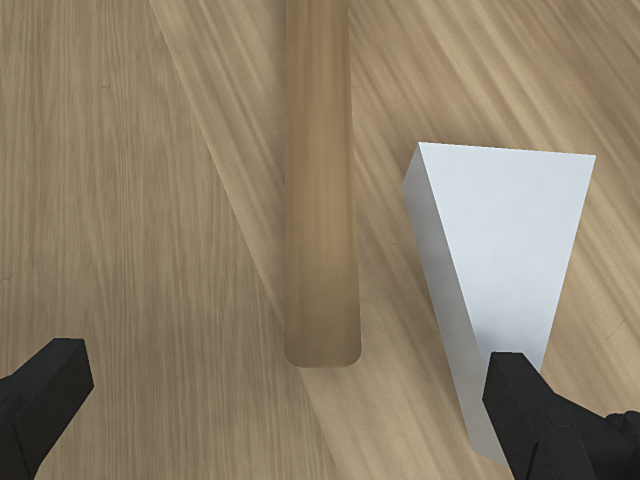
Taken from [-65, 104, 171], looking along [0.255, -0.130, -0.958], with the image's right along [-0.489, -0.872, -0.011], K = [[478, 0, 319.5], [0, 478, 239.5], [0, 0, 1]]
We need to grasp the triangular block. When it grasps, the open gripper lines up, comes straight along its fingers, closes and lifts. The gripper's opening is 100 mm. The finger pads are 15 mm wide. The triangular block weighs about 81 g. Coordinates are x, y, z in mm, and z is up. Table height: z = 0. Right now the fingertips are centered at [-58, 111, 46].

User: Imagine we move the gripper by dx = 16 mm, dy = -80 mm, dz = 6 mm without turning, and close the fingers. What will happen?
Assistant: The fingers miss it, and close on air.

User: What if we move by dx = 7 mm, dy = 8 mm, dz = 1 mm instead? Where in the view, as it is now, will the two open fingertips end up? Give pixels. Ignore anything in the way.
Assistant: [49, 355] and [446, 368]

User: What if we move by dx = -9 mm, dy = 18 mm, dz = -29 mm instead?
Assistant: [90, 424] and [421, 436]

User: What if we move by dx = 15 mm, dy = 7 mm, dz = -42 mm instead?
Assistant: [111, 339] and [403, 348]

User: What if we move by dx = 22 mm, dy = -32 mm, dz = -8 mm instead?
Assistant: [177, 240] and [524, 249]

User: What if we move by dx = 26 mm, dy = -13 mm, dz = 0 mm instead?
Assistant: [98, 254] and [469, 264]

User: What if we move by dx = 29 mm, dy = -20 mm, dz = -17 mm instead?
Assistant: [141, 250] and [466, 259]
